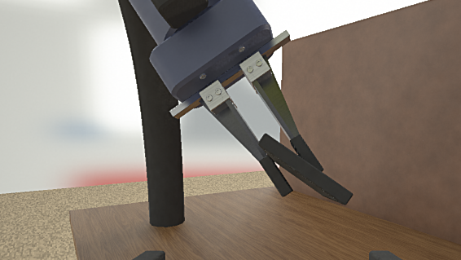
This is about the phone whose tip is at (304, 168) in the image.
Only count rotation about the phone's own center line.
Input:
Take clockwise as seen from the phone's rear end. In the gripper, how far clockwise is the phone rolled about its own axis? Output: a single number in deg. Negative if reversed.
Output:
21
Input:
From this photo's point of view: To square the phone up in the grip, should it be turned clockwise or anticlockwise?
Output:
Clockwise
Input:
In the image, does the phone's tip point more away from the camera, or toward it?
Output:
Toward
